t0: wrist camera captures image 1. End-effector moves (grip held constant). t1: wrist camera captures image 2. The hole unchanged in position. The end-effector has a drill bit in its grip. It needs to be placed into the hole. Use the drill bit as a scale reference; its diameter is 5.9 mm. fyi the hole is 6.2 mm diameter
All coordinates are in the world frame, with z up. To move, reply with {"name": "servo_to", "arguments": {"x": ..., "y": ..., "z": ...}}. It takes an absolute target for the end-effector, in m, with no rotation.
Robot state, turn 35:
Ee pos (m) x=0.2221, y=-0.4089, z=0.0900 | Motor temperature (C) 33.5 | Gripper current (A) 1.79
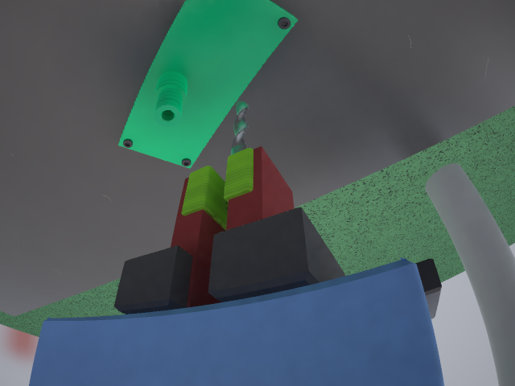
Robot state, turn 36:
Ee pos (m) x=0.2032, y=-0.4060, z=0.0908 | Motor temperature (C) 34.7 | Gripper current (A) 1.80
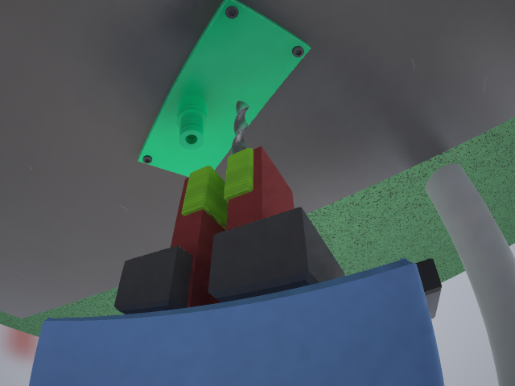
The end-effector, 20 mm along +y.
{"name": "servo_to", "arguments": {"x": 0.2032, "y": -0.3860, "z": 0.0908}}
